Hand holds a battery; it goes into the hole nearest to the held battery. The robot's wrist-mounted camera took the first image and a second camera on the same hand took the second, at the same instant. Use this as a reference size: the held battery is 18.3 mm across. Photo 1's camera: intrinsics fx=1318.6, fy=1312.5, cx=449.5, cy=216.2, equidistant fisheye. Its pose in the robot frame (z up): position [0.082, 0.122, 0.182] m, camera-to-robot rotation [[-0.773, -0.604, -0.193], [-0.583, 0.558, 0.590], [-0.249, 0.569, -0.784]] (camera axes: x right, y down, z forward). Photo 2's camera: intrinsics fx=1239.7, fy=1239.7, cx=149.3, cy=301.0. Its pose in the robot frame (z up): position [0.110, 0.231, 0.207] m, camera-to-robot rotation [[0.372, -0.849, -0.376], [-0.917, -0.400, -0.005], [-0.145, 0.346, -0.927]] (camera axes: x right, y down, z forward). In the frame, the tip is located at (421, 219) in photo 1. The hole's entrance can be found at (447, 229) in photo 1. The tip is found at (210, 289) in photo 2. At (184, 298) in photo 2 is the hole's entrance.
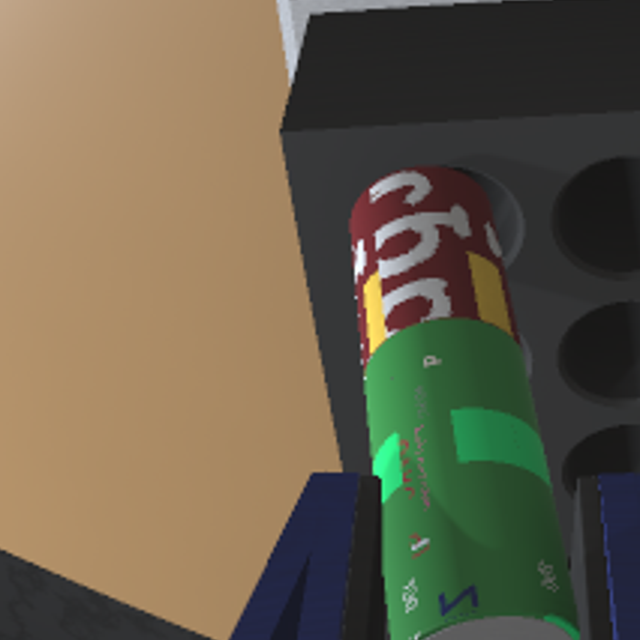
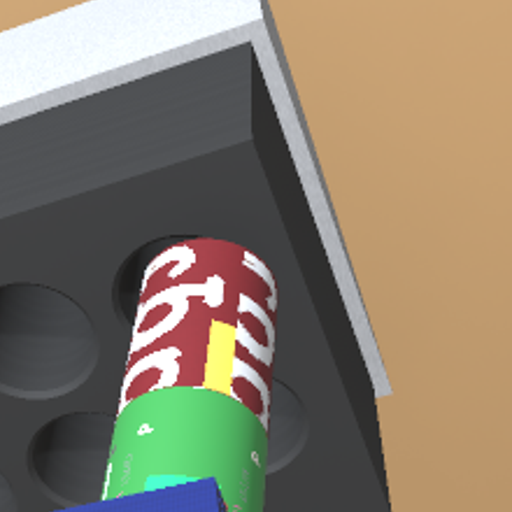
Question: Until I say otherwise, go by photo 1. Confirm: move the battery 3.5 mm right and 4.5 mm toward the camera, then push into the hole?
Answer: No. That move goes the wrong way. Swing the battery's tail end 8.1° left and 5.5° toward the camera, pivoting on its tip. Shift the battery 3.5 mm right and 4.5 mm away from the camera. Then slide it straight in.
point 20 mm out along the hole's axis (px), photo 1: (443, 325)
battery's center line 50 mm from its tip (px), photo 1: (470, 538)
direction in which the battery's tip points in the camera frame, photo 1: [-0.12, -0.65, 0.75]
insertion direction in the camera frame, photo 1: [0.02, -0.57, 0.82]
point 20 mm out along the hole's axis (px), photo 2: (178, 383)
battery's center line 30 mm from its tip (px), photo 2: (188, 458)
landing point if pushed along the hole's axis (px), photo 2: (211, 272)
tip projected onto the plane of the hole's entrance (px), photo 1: (422, 200)
